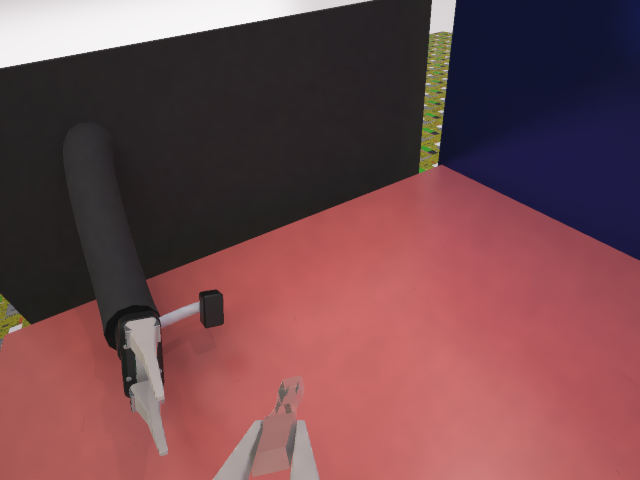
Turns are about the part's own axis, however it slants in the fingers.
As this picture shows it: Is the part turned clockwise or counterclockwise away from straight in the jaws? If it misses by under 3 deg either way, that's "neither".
Counterclockwise
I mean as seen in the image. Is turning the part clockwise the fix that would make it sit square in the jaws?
Yes
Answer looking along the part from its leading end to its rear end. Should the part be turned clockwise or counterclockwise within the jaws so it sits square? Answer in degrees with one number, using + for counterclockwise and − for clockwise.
13
